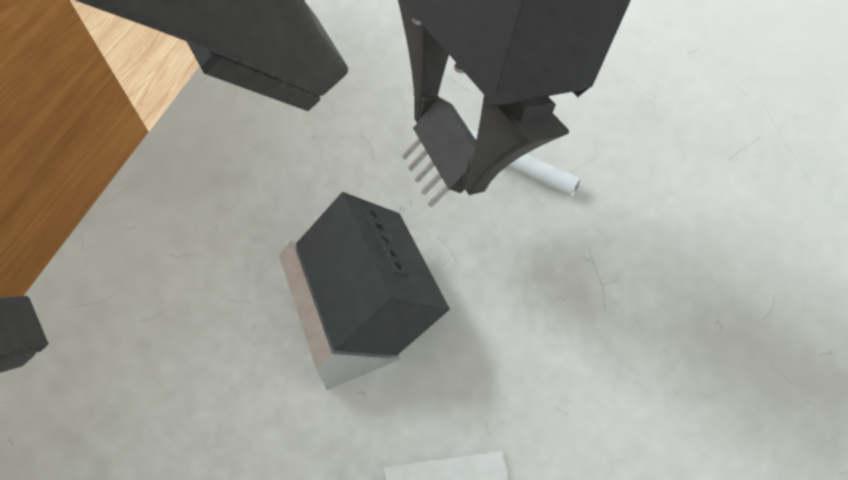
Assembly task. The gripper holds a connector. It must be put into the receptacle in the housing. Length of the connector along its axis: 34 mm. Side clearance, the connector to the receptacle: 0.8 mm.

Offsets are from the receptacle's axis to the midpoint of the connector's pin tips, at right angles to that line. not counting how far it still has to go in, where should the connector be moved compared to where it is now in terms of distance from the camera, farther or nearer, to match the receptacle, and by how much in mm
nearer, 19.7 mm

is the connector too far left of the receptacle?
yes

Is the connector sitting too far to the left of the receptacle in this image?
Yes

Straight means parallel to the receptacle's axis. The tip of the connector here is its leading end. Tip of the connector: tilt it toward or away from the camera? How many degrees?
Toward, 3°

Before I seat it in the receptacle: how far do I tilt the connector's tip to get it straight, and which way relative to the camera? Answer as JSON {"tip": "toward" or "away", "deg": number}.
{"tip": "toward", "deg": 3}

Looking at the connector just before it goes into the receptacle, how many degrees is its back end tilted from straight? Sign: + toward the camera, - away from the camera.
+3°
